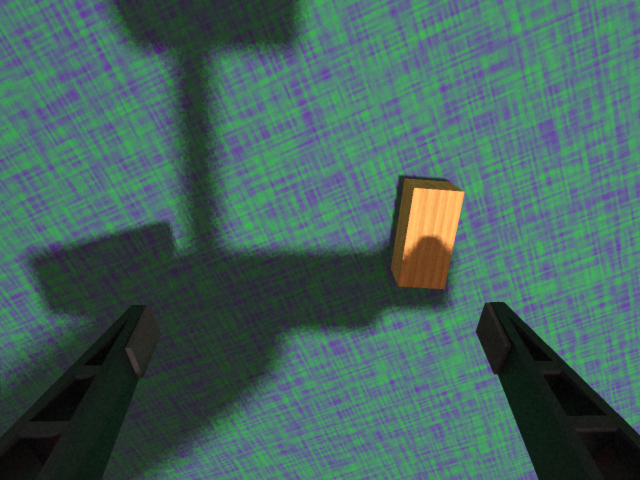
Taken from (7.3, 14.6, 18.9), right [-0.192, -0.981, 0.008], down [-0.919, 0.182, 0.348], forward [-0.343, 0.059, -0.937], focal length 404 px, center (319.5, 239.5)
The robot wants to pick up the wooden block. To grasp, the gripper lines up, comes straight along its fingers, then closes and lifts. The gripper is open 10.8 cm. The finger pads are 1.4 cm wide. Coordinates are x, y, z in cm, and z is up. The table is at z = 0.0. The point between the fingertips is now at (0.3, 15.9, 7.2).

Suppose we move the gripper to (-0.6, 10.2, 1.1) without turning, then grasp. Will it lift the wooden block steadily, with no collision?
Yes.
